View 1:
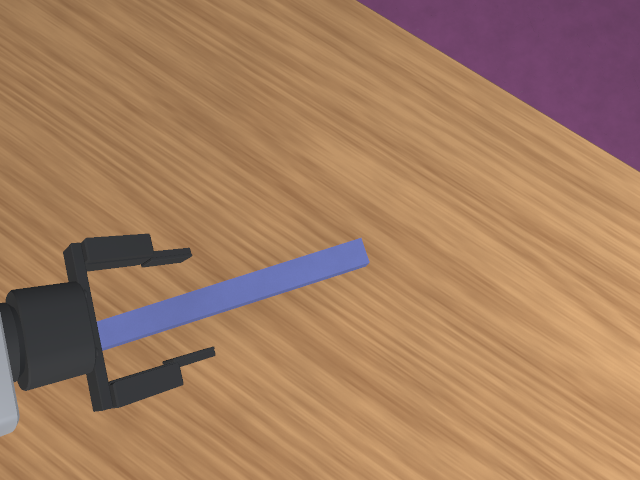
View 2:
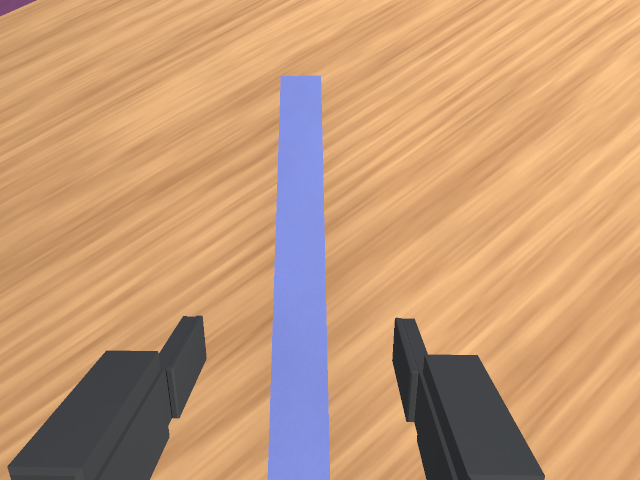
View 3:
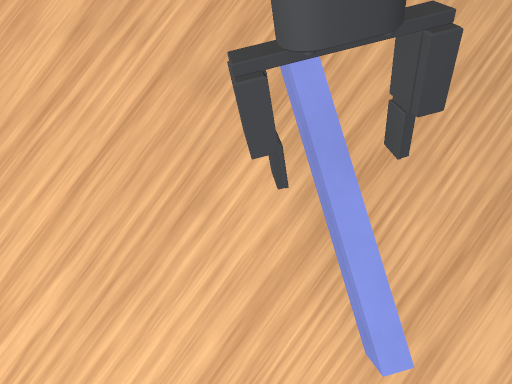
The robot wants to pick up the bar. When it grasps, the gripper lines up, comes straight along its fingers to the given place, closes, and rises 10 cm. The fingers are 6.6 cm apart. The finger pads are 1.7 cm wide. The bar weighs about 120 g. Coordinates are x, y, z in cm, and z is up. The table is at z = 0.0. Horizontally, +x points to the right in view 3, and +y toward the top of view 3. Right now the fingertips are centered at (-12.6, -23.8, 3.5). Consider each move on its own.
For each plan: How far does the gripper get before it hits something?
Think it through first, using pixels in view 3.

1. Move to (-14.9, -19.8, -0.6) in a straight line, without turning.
Path of the gripper's tip: (337, 165) to (293, 119)
Height above the table: 3.5 cm to -0.6 cm
After 4.3 cm, a finger hits the table at (256, 137).
Answer: About 4.3 cm

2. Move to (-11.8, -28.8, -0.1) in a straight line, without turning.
Path of the gripper's tip: (337, 165) to (338, 242)
Height above the table: 3.5 cm to -0.1 cm
After 5.2 cm, a finger hits the table at (288, 234).
Answer: About 5.2 cm
